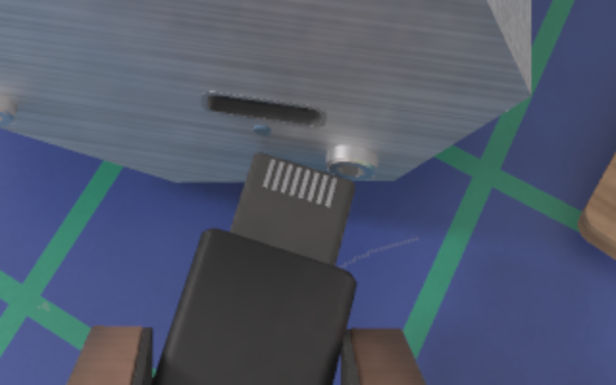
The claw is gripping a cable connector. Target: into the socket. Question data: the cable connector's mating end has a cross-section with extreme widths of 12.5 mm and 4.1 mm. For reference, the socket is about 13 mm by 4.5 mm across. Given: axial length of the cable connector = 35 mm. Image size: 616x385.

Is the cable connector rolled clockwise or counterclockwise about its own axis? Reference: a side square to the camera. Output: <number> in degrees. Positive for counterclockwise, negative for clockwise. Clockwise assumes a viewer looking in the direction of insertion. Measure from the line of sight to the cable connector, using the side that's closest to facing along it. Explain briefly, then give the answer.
Across its leading end, its midline runs from x=254, y=156 to x=355, y=187
Square to the camera, that would run from x=254, y=155 to x=355, y=189
So it's rolled about 4° counterclockwise
Answer: 4
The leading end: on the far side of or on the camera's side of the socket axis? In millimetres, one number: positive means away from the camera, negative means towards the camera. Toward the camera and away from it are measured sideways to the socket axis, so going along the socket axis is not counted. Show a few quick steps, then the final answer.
Leading end at x=304, y=172, socket at x=263, y=110
Gap along the axis ≈ 2.1 mm
Pushed straight in, it lands at x=306, y=155
Its miss has a component of 37.9 px away from the camera
Scale that way ≈ 3.51 px/mm
Offset = 37.9 / 3.51 = 10.8 mm
Answer: 10.8
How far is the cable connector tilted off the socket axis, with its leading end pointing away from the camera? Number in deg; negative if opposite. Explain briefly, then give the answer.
If it were straight, the cable connector would be seen about 68° from end-on
It's seen about 68° from end-on
Its rear end leans 68 - 68 = 0°
Answer: 0
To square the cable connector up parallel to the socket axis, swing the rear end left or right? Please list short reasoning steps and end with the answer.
Leading end at x=304, y=172
20 mm back along its center line: x=255, y=341
If it were straight, that would be at x=283, y=348
The difference has a component of 28.5 px left
At about 9.21 px/mm, that's 28.5 / 9.21 = 3.1 mm
Its rear end leans asin(3.1 / 20) = 9° that way, so its leading end points right
Answer: Right
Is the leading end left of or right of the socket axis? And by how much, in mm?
Right, 5.7 mm
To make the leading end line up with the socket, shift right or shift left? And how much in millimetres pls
Left, 5.7 mm
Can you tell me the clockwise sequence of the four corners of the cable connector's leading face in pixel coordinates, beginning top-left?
x=254, y=149, x=356, y=180, x=354, y=194, x=254, y=163
